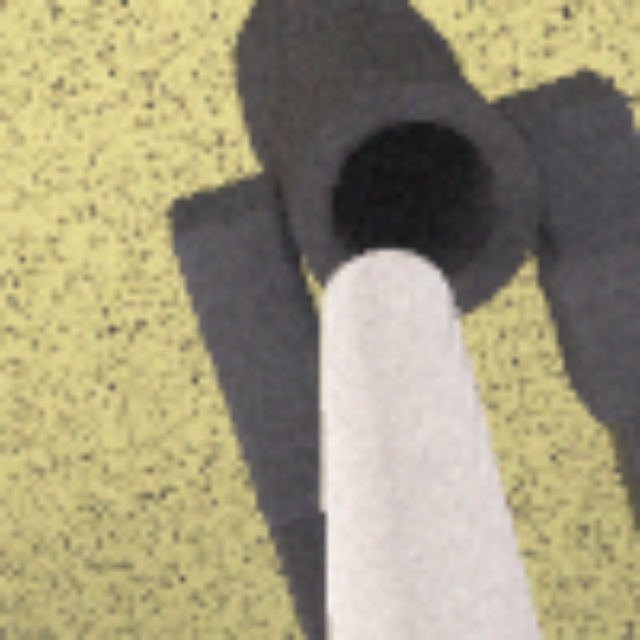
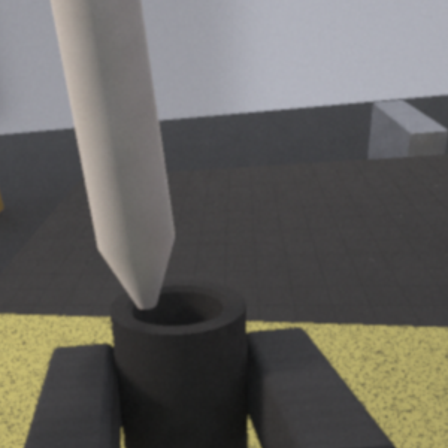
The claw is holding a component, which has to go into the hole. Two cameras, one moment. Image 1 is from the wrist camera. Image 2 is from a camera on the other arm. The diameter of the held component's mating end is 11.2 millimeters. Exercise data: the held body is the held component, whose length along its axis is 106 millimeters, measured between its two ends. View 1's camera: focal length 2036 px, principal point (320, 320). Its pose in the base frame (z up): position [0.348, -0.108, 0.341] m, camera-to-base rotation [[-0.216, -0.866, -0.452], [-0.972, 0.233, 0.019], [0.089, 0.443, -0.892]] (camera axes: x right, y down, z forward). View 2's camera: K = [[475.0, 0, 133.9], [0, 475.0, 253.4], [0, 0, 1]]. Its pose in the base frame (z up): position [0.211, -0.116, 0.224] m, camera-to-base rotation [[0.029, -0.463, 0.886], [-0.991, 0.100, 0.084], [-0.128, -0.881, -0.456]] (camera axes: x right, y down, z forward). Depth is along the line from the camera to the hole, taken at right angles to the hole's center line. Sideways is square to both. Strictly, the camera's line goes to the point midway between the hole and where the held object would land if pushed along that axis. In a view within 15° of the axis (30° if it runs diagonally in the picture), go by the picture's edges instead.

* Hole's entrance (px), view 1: (416, 206)
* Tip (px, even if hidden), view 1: (382, 283)
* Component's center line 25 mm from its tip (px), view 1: (395, 374)
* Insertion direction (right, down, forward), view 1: [-0.09, -0.27, 0.96]
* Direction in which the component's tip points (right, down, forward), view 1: [-0.01, -0.29, 0.96]
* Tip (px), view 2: (147, 305)
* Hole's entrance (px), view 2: (176, 303)
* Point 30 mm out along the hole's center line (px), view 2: (164, 109)
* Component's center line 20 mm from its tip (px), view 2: (125, 172)
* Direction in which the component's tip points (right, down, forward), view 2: [0.16, 0.94, 0.29]
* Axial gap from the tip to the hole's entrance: 2.3 mm
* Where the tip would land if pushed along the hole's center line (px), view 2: (148, 319)
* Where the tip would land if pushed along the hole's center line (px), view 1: (379, 276)
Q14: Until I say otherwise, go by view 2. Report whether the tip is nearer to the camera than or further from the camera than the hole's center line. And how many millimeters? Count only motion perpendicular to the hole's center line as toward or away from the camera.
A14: 5.1 mm nearer
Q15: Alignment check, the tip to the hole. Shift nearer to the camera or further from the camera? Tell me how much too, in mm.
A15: 5.1 mm further
